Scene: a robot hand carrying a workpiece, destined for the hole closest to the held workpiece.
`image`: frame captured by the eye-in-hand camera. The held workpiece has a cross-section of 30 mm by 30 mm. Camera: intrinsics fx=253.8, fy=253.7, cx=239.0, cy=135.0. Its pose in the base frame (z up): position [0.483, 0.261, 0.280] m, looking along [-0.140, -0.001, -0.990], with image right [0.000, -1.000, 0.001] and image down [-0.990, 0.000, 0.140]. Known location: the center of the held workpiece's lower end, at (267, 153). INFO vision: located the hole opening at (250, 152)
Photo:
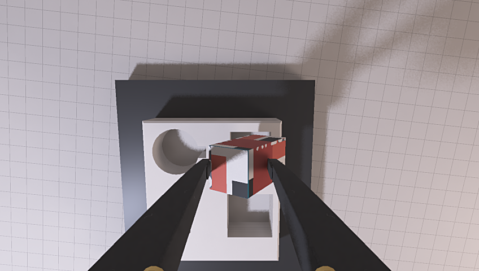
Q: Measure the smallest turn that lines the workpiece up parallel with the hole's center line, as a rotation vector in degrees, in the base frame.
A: [33, 1, 0]
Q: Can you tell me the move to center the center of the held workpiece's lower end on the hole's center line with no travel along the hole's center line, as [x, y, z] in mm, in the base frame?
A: [-1.7, 13.7, 0.0]
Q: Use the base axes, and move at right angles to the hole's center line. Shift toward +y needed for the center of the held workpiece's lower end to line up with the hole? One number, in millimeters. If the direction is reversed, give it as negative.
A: 13.7
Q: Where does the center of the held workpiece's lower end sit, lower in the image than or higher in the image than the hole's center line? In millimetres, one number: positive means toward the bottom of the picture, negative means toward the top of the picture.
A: -1.7
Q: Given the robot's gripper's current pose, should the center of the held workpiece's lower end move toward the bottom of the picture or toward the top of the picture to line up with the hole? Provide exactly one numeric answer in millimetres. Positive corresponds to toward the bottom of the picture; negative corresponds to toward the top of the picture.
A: 1.7
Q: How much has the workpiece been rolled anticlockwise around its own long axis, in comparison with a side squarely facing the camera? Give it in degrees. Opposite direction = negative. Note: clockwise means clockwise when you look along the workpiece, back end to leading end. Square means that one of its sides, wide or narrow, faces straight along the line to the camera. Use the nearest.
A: -27
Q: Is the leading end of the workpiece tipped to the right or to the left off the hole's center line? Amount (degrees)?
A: Right, 33°
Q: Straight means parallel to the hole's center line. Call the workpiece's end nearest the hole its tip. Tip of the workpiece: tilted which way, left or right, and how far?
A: 33° to the right
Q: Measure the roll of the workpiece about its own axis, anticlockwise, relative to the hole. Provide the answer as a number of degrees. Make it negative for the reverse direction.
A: 0
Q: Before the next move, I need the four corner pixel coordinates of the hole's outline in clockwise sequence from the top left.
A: (229, 131), (271, 131), (270, 171), (230, 171)
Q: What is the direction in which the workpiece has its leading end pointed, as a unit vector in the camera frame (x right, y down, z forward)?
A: [0.55, -0.13, 0.83]
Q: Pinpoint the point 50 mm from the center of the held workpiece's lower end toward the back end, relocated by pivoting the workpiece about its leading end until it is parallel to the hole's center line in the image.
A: (277, 171)
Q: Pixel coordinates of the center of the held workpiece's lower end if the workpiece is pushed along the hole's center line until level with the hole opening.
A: (266, 150)
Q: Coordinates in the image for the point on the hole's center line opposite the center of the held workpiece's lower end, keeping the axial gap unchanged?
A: (251, 156)
